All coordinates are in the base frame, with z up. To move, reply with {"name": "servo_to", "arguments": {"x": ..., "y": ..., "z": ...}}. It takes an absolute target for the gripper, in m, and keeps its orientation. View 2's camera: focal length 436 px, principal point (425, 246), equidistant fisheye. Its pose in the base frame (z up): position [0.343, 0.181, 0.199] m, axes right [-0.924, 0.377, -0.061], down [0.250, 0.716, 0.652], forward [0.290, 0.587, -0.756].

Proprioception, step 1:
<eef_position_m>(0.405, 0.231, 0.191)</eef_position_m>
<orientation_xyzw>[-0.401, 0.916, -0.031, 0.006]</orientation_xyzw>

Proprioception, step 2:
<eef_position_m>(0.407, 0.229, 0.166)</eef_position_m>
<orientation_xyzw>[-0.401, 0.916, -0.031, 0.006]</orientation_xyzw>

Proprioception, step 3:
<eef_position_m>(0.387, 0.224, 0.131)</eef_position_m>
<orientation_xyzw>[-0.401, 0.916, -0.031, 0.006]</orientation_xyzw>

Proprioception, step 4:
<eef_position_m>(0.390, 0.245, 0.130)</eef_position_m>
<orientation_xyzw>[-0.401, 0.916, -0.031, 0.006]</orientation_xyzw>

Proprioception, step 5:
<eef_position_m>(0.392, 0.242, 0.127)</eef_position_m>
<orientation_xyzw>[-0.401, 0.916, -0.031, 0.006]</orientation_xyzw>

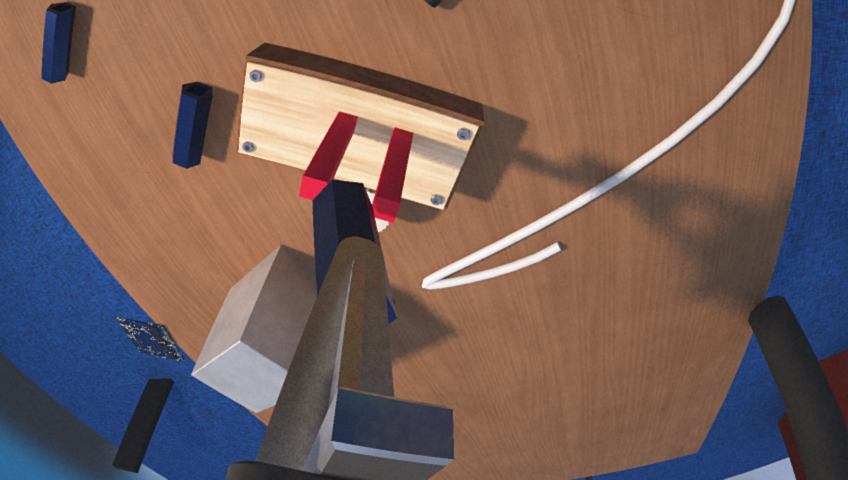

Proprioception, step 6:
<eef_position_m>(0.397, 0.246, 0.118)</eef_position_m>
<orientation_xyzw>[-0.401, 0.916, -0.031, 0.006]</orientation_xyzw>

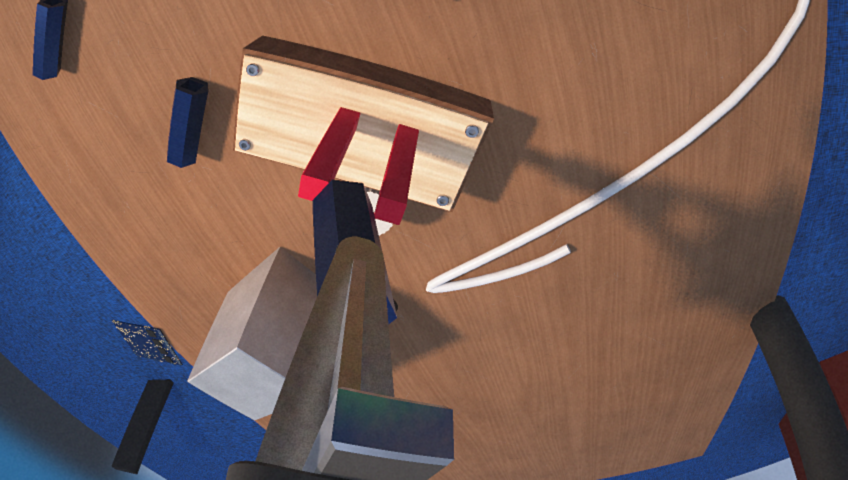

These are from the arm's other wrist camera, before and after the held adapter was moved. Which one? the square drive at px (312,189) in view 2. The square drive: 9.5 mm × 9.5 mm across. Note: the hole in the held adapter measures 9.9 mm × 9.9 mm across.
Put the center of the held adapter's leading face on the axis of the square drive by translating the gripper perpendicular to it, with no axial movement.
{"name": "servo_to", "arguments": {"x": 0.406, "y": 0.239, "z": 0.118}}
